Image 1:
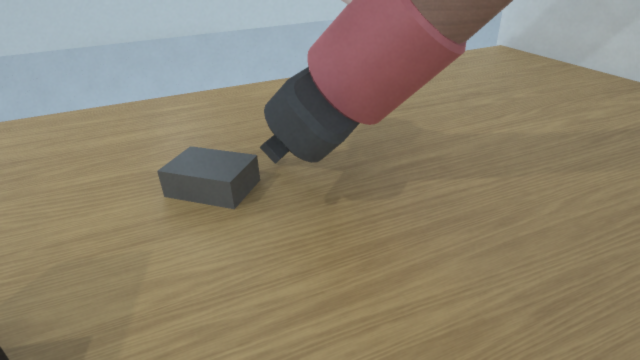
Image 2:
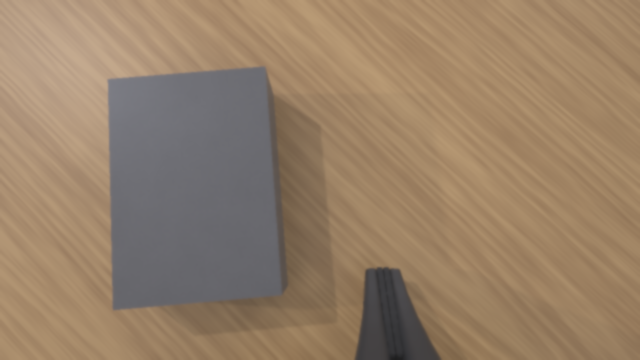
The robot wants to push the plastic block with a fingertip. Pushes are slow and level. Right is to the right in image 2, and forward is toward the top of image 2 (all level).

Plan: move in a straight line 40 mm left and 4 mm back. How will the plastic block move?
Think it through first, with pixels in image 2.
The push goes from (381, 275) to (238, 290).
In image 2, it goes mostly left.
The center of mass is at (203, 188).
The push's line passes below the center of mass.
Pushing left, below the center of mass, turns it clockwise.
Answer: It slides, and turns clockwise by about 20° (seen from above).

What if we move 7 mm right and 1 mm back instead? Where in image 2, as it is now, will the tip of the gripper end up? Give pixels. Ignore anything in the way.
(406, 278)
